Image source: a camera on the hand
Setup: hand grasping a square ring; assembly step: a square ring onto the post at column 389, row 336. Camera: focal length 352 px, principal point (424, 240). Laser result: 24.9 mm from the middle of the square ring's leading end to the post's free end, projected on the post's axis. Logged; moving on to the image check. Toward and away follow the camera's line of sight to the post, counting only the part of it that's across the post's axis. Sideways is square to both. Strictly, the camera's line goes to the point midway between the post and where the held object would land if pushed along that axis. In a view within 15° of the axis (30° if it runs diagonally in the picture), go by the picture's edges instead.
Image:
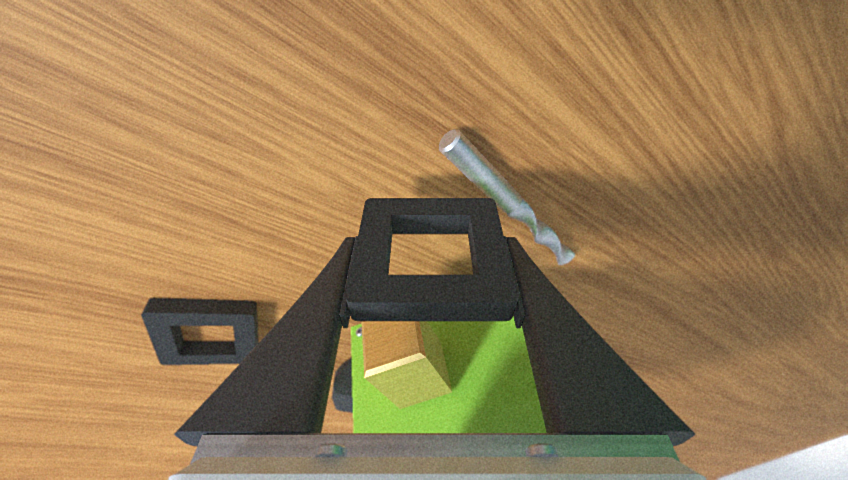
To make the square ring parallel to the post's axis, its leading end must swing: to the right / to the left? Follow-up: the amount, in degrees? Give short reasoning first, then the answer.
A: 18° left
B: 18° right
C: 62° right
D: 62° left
Leading end at (430, 262)
10 mm back along its center line: (431, 237)
If it were straight, that would be at (419, 240)
The difference has a component of 10.8 px to the right
At about 3.49 px/mm, that's 10.8 / 3.49 = 3.1 mm
Its tail end leans asin(3.1 / 10) = 18° that way, so its leading end points to the left
Final answer: B

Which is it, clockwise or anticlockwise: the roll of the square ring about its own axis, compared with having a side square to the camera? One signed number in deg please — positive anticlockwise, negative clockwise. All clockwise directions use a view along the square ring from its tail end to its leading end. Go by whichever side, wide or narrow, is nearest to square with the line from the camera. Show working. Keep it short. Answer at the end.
Across its leading end, its midline runs from (360, 262) to (501, 262)
Square to the camera, that would run from (360, 260) to (501, 263)
So it's rolled about 2° anticlockwise
Final answer: +2

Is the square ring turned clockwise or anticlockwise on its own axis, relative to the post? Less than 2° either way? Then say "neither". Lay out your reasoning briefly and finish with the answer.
Across its leading end, its midline runs from (360, 262) to (501, 262)
Matched to the post, that would run from (359, 270) to (498, 253)
So it's rolled about 10° clockwise
Final answer: clockwise

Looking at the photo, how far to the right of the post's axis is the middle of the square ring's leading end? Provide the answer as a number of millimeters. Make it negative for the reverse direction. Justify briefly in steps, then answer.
Leading end at (430, 262), post at (389, 336)
Gap along the axis ≈ 24.9 mm
Pushed straight on, it lands at (452, 305)
Its miss has a component of 69.5 px to the right
Scale that way ≈ 2.87 px/mm
Offset = 69.5 / 2.87 = 24.2 mm
Final answer: +24.2
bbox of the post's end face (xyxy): [363, 305, 419, 370]
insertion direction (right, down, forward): [0.32, 0.65, 0.69]
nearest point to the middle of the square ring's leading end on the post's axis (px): (358, 298)
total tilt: 19°
